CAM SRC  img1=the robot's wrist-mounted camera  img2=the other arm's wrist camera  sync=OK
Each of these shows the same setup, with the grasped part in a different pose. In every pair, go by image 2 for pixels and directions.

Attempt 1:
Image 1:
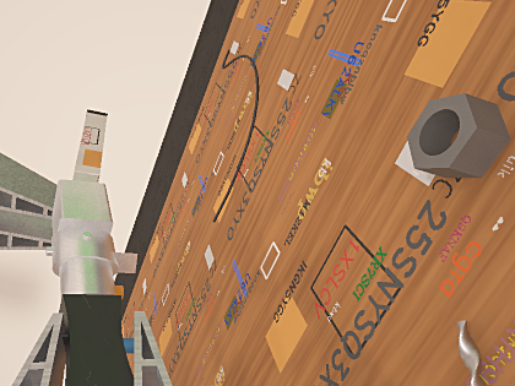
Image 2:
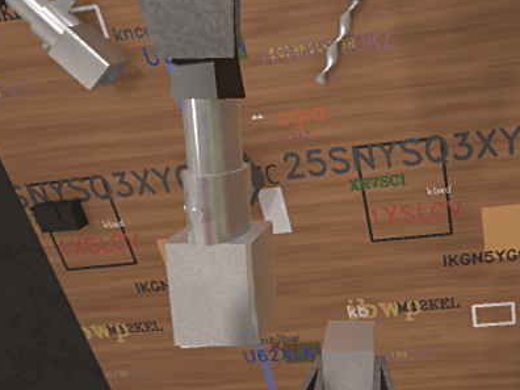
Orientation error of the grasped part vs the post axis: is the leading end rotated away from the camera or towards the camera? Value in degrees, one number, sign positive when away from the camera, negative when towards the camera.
-9
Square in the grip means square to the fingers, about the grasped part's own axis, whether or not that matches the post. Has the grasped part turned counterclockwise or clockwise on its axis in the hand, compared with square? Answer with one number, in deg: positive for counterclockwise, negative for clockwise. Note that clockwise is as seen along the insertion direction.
-14

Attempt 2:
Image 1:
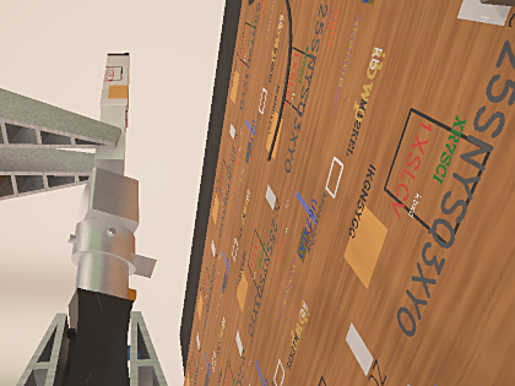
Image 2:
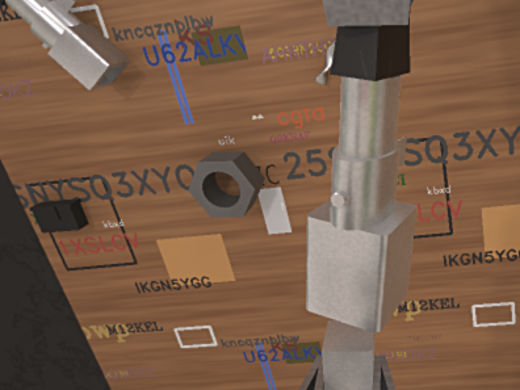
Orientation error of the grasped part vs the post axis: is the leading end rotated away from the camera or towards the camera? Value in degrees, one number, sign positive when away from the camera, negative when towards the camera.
1
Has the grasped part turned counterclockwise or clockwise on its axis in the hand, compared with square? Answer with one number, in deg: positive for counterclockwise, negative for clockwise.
-23

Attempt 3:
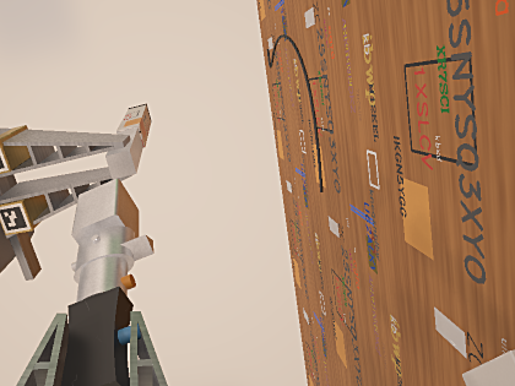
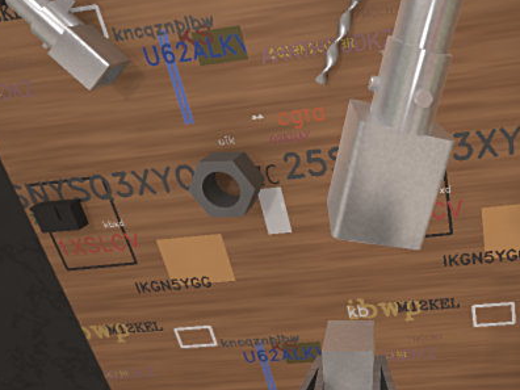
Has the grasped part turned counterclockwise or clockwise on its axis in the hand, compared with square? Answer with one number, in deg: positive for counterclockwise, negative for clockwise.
26

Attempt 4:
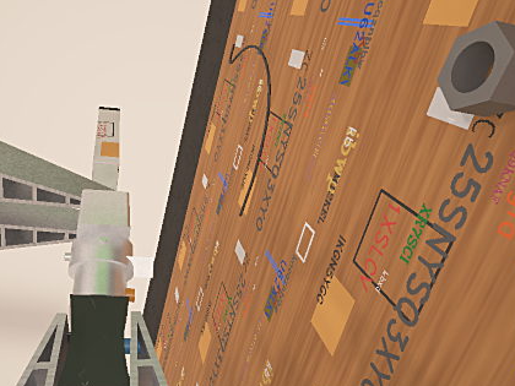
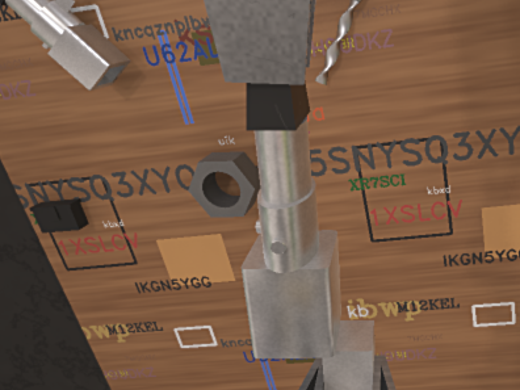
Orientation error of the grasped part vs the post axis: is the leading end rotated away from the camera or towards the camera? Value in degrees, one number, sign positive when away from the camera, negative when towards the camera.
0
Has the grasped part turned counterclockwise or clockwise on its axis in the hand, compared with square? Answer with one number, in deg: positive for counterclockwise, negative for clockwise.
-6

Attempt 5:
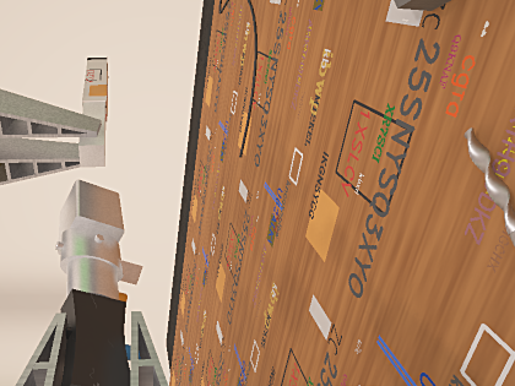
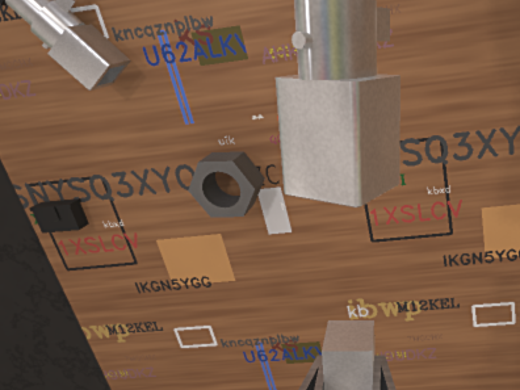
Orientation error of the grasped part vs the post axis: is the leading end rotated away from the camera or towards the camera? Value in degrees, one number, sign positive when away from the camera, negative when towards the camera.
-3
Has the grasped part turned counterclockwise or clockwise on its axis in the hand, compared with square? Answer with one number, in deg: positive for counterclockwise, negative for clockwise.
-27

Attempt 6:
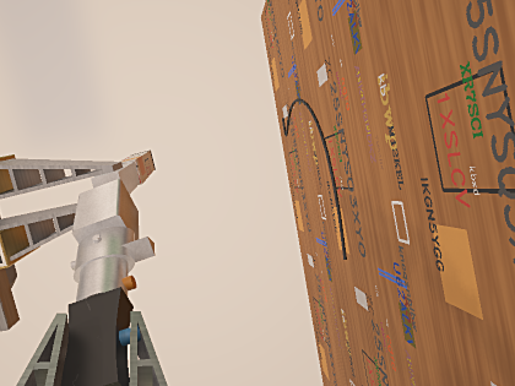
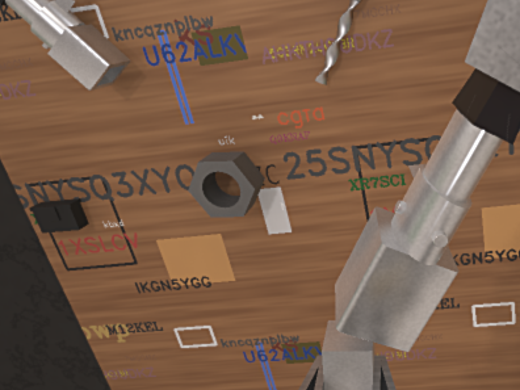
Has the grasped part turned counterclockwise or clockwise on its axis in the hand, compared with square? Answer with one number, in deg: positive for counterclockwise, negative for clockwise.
23
